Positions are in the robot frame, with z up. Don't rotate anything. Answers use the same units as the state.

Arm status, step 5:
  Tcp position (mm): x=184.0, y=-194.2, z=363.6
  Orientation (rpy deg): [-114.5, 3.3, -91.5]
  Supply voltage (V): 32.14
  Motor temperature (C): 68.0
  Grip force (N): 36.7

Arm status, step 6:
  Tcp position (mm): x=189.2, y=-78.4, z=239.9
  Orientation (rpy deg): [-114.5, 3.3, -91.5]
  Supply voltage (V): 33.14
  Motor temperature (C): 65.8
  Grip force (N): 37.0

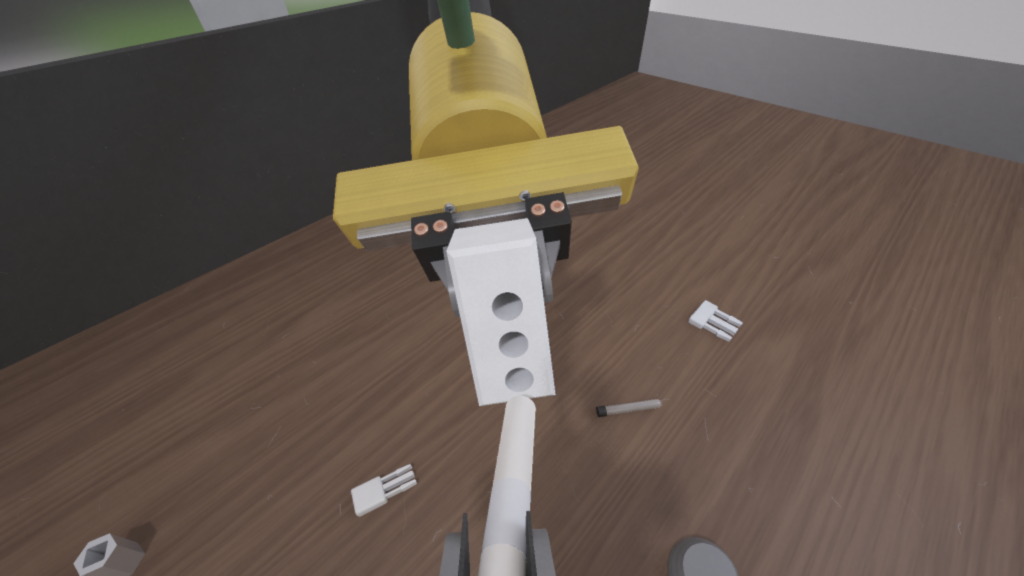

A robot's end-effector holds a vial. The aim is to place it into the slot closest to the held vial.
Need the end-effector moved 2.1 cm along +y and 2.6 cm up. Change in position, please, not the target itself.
x=0.0, y=21.0, z=26.0
